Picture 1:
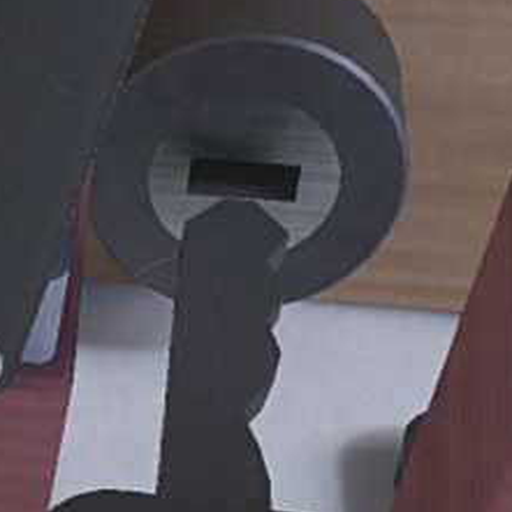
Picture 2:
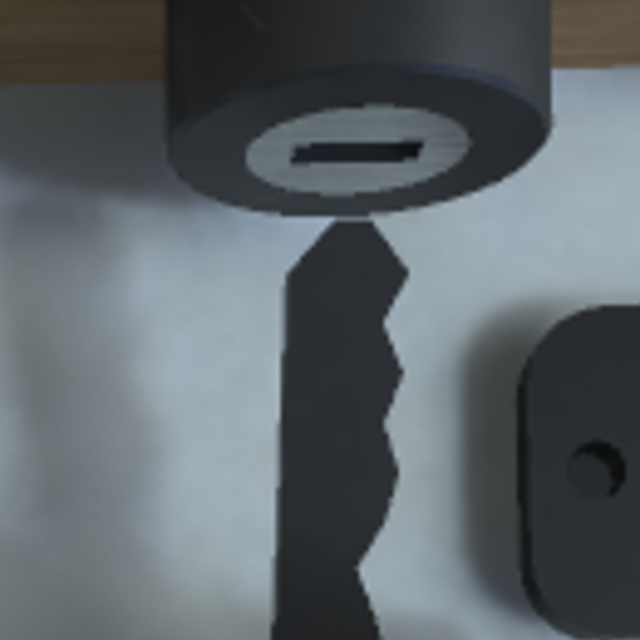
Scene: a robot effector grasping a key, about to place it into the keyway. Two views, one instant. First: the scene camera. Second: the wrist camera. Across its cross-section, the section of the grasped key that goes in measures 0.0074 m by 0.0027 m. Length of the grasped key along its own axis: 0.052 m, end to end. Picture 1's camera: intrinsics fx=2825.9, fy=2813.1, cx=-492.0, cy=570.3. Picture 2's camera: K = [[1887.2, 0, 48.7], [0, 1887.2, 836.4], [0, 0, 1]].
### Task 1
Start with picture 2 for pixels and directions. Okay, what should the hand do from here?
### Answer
Swing the key's back end 3° right and 12° to the near side, pivoting on its tip. Then guide it straight in.
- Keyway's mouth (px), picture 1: (243, 179)
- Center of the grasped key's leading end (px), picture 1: (237, 213)
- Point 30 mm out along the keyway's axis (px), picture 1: (249, 412)
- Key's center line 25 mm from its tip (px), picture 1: (217, 469)
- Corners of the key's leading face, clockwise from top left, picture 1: (224, 197), (256, 201), (250, 229), (218, 225)
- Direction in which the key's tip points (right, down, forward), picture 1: [0.21, -0.75, 0.62]
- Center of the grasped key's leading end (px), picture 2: (349, 223)
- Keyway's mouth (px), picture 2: (356, 151)
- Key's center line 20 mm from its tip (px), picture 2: (335, 556)
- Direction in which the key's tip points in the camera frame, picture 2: [0.02, -0.98, -0.18]
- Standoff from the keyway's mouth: 4.2 mm
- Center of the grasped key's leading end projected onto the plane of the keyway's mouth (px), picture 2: (348, 154)
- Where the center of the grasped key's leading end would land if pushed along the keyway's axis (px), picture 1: (236, 184)

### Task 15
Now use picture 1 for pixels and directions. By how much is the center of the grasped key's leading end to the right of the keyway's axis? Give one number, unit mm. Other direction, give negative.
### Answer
-0.5

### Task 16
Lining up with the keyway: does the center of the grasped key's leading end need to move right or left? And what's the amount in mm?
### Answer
Right, 0.5 mm
